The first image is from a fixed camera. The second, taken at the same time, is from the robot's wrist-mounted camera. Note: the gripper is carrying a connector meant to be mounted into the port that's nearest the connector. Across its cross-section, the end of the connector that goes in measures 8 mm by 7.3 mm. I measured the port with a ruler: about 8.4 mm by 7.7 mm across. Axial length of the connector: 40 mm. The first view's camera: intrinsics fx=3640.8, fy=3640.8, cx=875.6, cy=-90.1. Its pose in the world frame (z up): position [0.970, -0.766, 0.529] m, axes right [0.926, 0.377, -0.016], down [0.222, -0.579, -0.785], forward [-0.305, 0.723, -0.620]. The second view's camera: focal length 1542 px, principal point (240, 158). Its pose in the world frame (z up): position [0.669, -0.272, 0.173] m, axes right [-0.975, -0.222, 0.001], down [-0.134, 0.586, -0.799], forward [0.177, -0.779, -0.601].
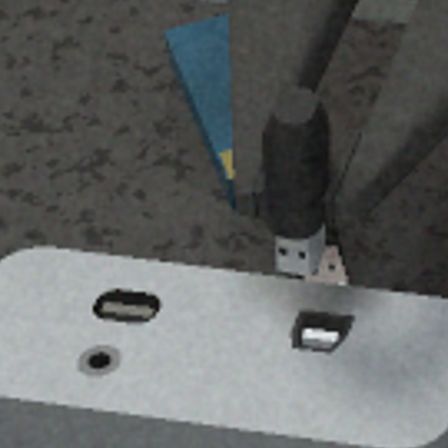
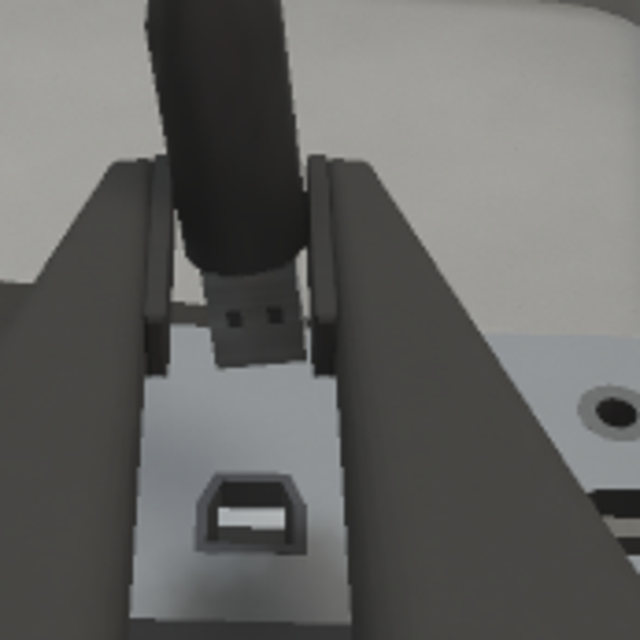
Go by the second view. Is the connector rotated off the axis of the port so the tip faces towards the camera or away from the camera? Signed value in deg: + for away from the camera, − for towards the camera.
-4
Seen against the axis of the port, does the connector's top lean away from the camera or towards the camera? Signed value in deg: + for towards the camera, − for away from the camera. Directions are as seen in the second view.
-4
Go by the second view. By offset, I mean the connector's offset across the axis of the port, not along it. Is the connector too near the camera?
No
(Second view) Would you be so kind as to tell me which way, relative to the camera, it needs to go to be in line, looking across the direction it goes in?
Toward the camera
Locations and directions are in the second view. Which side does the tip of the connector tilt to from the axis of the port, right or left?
right
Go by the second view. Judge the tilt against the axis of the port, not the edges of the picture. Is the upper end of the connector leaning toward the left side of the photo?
Yes
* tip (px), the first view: (298, 259)
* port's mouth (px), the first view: (319, 331)
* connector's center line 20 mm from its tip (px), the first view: (297, 183)
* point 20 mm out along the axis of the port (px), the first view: (307, 252)
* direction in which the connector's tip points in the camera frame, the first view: [-0.09, 0.73, 0.68]
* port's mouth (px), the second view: (251, 512)
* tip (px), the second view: (262, 340)
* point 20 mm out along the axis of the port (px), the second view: (252, 363)
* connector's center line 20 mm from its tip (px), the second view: (234, 155)
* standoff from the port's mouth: 20.5 mm
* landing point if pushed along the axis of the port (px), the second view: (260, 492)
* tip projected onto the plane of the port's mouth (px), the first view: (311, 340)
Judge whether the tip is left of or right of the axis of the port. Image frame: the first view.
left
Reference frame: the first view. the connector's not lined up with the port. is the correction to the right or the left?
to the right
